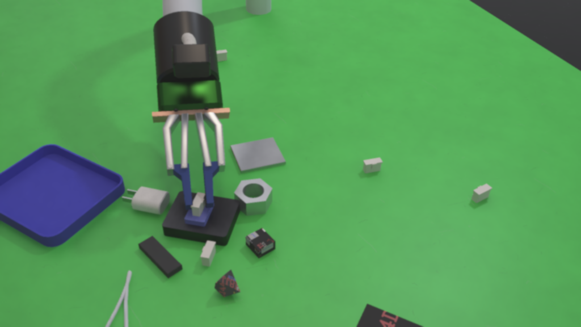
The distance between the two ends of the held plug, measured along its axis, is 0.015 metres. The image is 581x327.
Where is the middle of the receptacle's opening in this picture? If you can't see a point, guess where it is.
[199, 209]
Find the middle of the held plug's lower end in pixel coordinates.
[199, 209]
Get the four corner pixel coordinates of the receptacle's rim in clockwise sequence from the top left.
[198, 201], [206, 203], [200, 216], [192, 215]
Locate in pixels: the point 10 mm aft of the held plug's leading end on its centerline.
[198, 203]
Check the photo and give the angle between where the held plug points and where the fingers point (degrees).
61°
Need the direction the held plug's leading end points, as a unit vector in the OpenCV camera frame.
[-0.02, 0.76, 0.65]
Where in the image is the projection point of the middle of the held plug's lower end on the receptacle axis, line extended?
[199, 209]
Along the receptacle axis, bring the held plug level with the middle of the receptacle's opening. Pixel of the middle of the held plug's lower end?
[199, 209]
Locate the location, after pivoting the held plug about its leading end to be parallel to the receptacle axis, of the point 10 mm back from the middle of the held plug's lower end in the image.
[198, 203]
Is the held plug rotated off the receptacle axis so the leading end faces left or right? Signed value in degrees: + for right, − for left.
0
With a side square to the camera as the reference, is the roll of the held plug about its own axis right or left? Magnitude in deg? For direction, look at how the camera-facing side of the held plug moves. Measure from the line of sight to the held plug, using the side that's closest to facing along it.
Left, 23°
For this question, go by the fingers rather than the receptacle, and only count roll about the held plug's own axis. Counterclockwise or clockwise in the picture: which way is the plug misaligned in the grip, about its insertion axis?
clockwise
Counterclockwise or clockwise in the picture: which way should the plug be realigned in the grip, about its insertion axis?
counterclockwise
